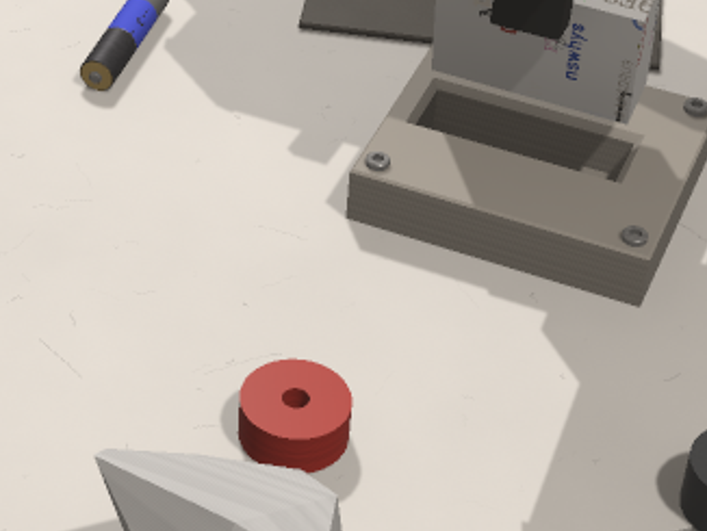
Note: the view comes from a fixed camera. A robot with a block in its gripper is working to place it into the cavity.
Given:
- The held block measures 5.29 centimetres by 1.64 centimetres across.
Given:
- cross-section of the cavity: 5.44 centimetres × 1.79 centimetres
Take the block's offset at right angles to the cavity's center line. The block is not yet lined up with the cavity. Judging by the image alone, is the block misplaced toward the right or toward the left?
Toward the right
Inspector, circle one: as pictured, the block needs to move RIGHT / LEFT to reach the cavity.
Left
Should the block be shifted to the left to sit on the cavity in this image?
Yes
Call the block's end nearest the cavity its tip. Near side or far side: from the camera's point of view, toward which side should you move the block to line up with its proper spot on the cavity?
Near side
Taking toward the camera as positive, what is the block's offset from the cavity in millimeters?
-6.7 mm
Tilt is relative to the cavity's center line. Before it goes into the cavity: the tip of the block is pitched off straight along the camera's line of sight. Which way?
Away from the lens
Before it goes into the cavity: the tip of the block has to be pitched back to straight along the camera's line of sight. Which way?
Toward the lens
